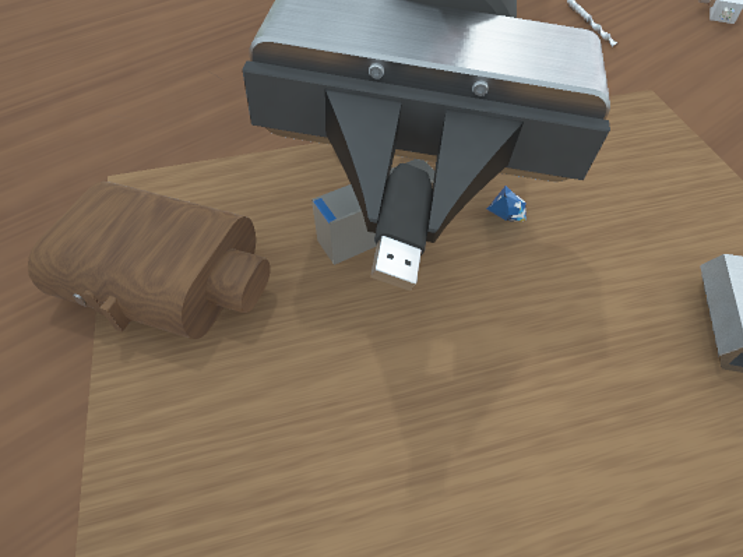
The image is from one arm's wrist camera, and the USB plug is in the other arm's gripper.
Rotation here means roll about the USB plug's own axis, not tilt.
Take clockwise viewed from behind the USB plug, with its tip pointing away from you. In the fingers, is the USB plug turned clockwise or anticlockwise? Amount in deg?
anticlockwise, 17°
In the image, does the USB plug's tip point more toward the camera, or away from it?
toward
